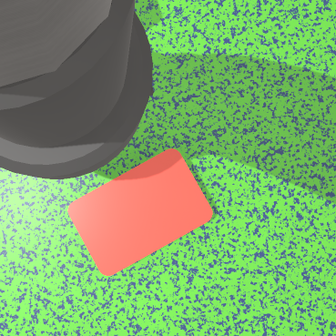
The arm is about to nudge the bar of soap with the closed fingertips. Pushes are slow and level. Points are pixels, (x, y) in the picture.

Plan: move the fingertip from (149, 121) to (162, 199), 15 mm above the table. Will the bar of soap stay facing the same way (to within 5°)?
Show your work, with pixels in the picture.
In the picture, it goes mostly down.
The center of mass is at (138, 210).
The push's line passes right of the center of mass.
Pushing down, right of the center of mass, turns it clockwise.
Answer: No
